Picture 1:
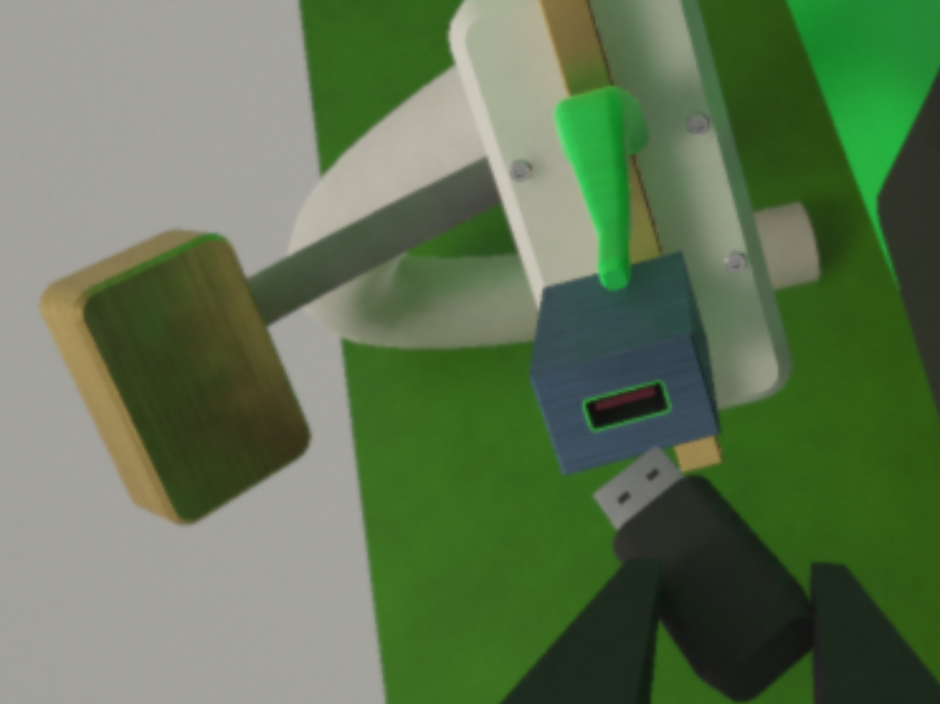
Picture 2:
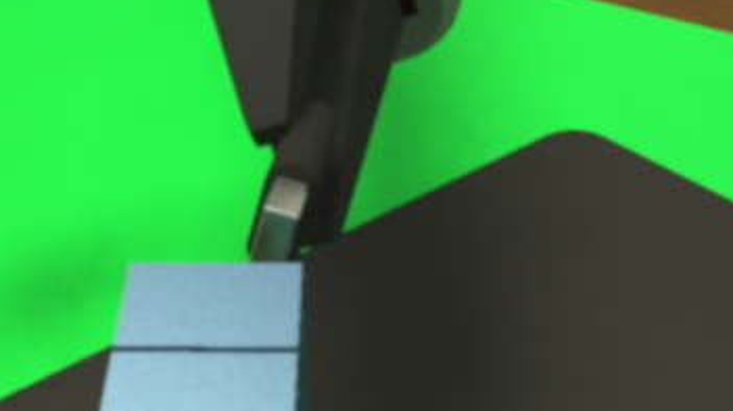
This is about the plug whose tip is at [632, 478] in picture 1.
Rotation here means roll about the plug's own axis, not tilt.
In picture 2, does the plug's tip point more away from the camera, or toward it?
Toward

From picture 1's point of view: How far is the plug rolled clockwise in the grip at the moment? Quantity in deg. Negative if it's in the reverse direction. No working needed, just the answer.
-31.6

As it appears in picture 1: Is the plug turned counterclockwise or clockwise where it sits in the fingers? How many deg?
Counterclockwise, 31.6 degrees

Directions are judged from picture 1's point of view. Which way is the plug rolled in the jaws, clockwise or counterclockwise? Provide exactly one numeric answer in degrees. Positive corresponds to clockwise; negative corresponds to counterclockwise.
-31.6
